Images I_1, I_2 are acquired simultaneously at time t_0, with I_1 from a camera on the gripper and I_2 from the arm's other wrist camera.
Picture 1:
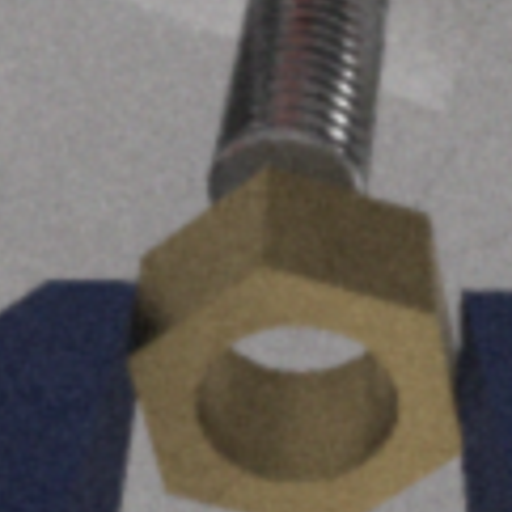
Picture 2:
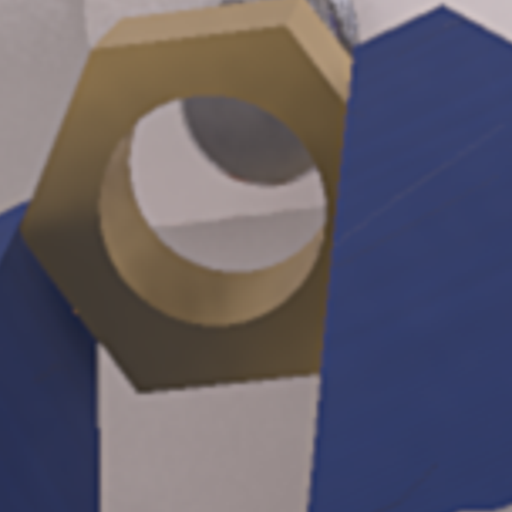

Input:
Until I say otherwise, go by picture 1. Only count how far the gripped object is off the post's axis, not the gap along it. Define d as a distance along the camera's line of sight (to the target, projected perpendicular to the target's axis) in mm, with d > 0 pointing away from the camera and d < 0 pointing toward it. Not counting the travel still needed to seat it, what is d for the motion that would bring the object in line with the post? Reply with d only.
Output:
1.7
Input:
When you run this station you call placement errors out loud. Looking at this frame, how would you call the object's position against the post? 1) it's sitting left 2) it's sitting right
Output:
2
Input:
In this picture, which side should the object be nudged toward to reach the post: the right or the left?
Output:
It should be nudged toward the left.
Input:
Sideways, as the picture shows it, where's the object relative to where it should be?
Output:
Too far right
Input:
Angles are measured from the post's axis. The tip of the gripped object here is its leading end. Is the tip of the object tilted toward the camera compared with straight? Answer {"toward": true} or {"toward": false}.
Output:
{"toward": false}
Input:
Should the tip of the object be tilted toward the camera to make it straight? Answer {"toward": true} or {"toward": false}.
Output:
{"toward": true}
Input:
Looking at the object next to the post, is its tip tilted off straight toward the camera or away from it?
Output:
Its tip is tilted off away from the camera.
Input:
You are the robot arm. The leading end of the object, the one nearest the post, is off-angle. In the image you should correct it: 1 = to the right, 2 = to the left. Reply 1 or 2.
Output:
1
